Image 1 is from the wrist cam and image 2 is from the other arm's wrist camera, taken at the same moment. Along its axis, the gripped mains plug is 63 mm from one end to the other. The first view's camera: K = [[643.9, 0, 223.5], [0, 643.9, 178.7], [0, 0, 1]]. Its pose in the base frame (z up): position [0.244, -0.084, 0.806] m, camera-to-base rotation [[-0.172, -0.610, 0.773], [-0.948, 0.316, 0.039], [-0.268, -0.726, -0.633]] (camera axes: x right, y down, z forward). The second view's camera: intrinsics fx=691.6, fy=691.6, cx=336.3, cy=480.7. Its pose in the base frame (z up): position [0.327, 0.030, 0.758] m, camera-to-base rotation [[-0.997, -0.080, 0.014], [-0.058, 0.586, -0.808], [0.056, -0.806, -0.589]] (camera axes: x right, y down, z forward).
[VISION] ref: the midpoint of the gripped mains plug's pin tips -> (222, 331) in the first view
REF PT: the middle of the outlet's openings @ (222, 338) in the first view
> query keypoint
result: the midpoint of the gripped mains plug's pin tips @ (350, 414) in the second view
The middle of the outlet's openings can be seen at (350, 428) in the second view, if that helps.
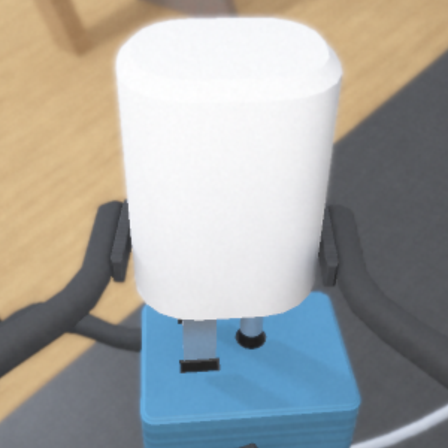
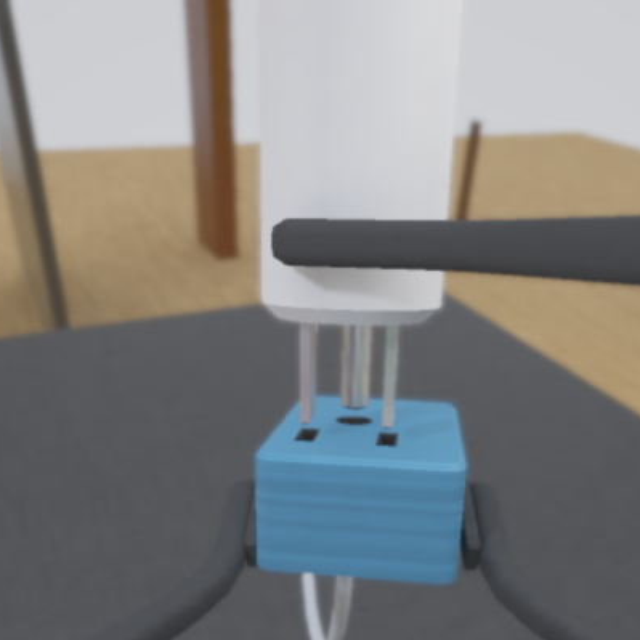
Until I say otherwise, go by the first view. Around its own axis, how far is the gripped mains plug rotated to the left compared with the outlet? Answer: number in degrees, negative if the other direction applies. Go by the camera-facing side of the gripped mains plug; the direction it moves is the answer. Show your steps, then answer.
Across its tip, its midline runs from (182, 333) to (262, 328)
Matched to the outlet, that would run from (182, 333) to (262, 328)
So it's rolled about 0°
So: 0
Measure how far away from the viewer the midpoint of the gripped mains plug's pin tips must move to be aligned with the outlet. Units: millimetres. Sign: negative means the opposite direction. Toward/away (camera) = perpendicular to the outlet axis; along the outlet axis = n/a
0.0
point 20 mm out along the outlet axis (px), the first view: (223, 267)
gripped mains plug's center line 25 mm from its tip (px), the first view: (224, 238)
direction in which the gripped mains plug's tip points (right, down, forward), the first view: [-0.02, 0.81, 0.58]
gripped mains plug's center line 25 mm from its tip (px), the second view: (356, 254)
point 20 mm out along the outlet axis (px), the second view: (354, 304)
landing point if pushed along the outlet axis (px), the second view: (350, 428)
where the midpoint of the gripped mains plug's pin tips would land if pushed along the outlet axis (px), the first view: (222, 338)
